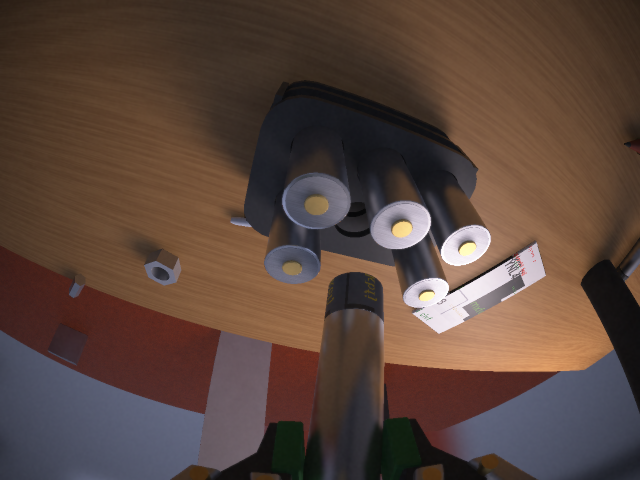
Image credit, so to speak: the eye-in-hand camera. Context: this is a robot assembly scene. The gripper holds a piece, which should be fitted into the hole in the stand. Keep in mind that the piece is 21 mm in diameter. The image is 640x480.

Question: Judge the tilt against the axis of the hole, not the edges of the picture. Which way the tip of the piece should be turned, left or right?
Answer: It should be turned to the left.

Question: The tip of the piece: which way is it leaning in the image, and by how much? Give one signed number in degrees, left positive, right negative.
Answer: -7°

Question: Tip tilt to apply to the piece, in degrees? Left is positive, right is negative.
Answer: +7°

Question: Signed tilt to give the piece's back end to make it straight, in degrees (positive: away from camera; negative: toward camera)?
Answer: +2°

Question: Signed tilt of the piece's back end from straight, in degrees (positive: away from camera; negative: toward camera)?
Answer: -2°

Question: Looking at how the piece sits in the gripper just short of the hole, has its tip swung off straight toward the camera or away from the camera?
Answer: Its tip has swung 2° away from the camera.

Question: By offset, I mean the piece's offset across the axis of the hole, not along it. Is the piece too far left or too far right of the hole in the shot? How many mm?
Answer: Left, 4.1 mm
